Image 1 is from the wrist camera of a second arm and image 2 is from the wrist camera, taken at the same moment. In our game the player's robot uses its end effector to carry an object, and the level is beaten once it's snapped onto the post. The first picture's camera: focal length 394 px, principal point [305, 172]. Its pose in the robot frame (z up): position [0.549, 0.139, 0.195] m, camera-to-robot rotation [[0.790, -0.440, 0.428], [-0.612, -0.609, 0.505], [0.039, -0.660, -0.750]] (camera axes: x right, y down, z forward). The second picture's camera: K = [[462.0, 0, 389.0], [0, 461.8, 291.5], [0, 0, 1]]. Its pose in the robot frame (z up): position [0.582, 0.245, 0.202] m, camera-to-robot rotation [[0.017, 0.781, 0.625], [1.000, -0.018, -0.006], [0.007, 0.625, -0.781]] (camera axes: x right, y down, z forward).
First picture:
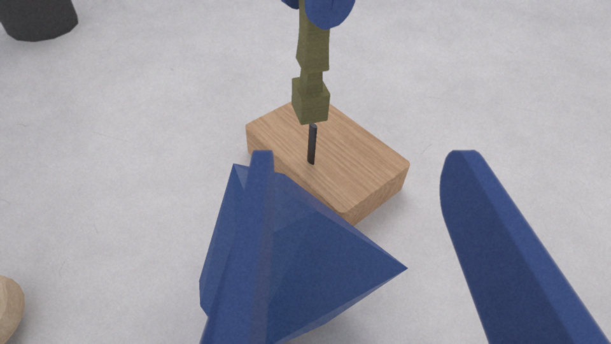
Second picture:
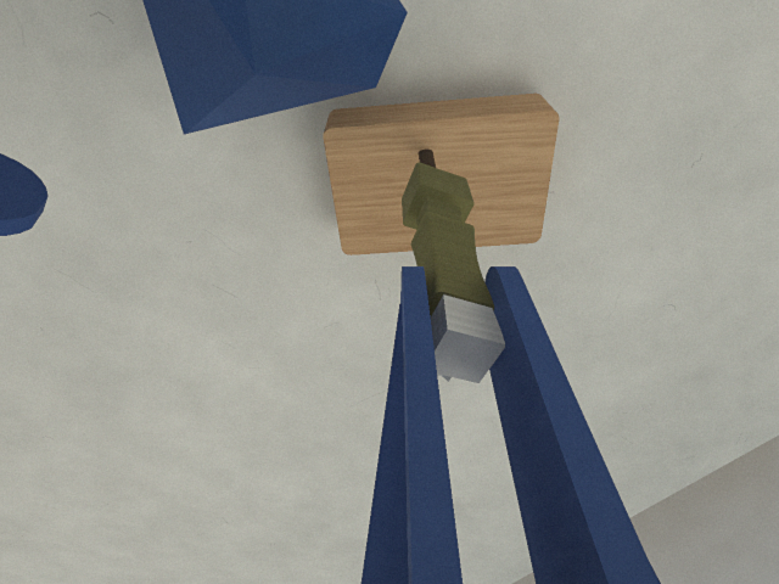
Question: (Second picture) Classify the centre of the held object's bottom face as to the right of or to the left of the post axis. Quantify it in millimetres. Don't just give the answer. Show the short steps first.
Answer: Leading end at [433, 189], post at [431, 184]
Gap along the axis ≈ 10.7 mm
Pushed straight on, it lands at [431, 175]
Its miss has a component of 1.7 px right
Scale that way ≈ 2.89 px/mm
Offset = 1.7 / 2.89 = 0.6 mm
Answer: right, 0.6 mm
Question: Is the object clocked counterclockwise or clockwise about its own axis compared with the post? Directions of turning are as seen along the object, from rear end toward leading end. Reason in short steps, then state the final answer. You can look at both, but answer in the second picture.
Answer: Across its leading end, its midline runs from [408, 181] to [458, 197]
Matched to the post, that would run from [406, 191] to [461, 187]
So it's rolled about 24° clockwise
Answer: clockwise
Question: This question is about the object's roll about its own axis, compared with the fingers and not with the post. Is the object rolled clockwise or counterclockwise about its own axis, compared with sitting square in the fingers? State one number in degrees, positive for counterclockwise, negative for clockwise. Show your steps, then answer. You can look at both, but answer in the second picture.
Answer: Across its leading end, its midline runs from [408, 181] to [458, 197]
Square in the fingers, that would run from [406, 189] to [460, 189]
So it's rolled about 19° clockwise
Answer: -19
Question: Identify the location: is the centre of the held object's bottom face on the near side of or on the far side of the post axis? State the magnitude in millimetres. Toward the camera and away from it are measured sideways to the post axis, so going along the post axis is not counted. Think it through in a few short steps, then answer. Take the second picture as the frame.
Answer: The second picture: leading end at [433, 189], post at [431, 184]
The first picture: leading end at [309, 112], post at [313, 125]
Let g be the gap along the axis, d the offset away from the second picture's camera, and s the offset to the right in the second picture
s ≈ 0.6 mm
In the second picture it looks 1.7 mm out along the axis: 0.44 g + 0.9 d = 1.7
In the first picture it looks 6.4 mm out along the axis: 0.75 g + 0.53 d + 0.4 s = 6.4
Solving: g = 10.5 mm, d = -3.2 mm
Answer: near side, 3.2 mm
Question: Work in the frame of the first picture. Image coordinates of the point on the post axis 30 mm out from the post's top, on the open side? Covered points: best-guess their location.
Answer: [316, 78]
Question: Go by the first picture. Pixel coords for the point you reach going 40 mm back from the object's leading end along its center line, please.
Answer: [313, 41]
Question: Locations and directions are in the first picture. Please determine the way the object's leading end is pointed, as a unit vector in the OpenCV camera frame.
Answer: [-0.04, 0.66, 0.75]
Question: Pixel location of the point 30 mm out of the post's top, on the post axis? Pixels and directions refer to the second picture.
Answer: [438, 229]
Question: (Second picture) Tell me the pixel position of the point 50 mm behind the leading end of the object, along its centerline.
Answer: [450, 282]
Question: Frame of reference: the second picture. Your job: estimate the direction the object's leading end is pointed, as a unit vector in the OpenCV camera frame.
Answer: [-0.01, -0.62, 0.78]
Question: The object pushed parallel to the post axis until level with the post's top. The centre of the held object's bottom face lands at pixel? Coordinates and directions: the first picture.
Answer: [308, 127]
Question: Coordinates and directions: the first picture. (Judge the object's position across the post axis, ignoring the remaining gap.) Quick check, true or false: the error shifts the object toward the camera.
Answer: True
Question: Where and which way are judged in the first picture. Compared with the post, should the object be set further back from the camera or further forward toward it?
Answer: Further back
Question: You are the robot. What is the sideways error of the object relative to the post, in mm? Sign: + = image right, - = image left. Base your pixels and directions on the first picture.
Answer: -2.5 mm
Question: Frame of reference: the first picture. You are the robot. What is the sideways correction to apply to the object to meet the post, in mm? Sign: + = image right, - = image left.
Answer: +2.5 mm
